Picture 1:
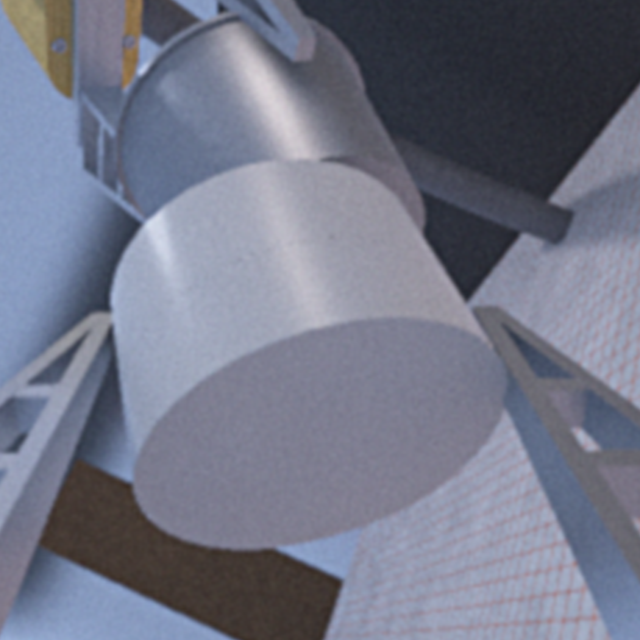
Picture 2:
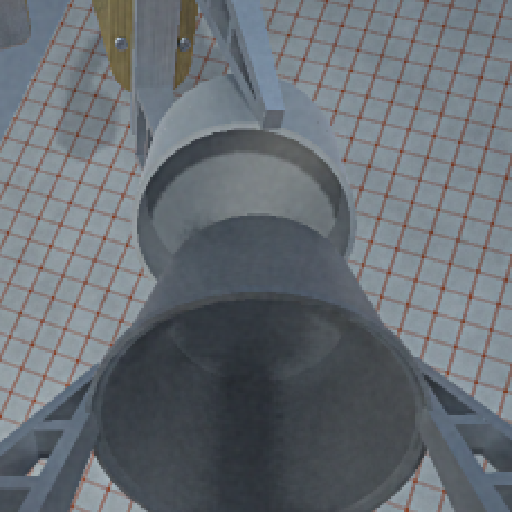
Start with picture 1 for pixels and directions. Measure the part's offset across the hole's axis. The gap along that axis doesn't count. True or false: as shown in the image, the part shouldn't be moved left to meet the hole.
False
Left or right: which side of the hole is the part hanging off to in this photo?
right
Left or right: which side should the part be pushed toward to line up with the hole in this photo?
left
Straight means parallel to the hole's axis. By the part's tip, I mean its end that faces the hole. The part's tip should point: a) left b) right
a
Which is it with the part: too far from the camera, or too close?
Too far from the camera, 9 mm.
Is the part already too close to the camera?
No
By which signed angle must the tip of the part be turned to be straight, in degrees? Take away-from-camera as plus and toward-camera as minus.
-3°
